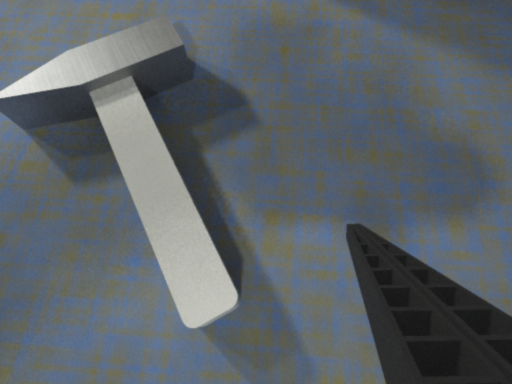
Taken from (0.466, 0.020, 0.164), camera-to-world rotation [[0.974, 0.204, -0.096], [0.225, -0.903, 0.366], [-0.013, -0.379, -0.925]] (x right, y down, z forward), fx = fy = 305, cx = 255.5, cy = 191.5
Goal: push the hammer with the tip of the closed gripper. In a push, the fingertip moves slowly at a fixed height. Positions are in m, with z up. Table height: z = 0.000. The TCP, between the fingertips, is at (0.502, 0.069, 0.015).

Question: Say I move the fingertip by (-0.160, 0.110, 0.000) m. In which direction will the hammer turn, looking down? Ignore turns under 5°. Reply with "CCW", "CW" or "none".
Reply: CCW
